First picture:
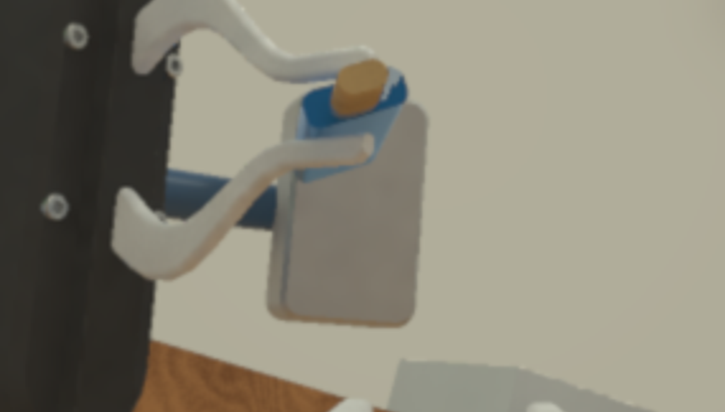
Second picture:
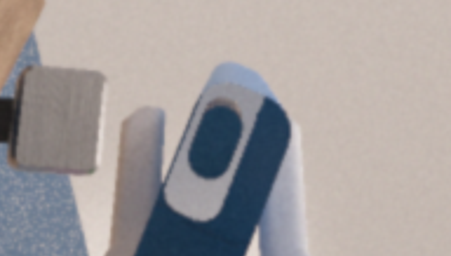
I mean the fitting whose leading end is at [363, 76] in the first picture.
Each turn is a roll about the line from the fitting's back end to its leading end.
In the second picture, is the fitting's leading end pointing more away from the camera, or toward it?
away
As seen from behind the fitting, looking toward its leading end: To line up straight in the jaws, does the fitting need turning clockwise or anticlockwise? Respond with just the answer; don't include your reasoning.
anticlockwise
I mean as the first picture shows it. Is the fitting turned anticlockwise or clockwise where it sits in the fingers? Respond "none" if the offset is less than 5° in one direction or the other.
anticlockwise
